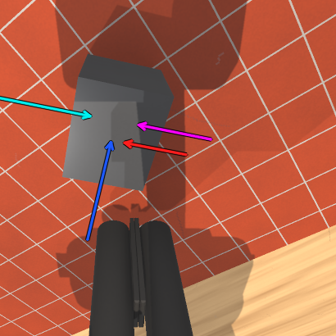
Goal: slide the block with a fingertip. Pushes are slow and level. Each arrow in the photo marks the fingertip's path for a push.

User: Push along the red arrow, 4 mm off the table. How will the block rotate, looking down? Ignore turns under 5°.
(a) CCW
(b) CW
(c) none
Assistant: b
